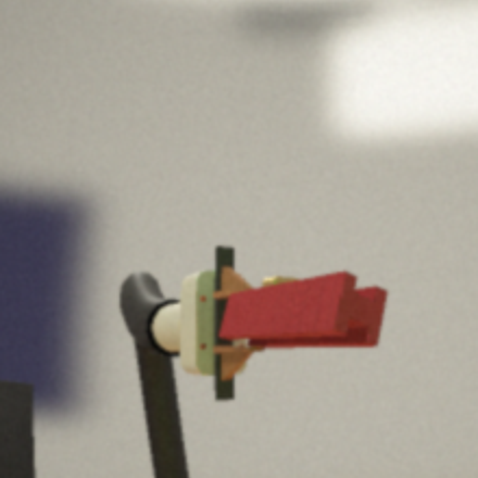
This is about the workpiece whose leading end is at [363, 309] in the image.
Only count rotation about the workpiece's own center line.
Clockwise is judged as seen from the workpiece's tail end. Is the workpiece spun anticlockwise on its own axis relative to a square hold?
yes

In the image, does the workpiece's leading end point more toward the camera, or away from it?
toward

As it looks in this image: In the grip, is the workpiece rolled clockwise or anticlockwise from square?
clockwise

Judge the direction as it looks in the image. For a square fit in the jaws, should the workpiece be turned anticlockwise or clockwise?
anticlockwise

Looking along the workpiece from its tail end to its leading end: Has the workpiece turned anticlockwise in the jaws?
yes
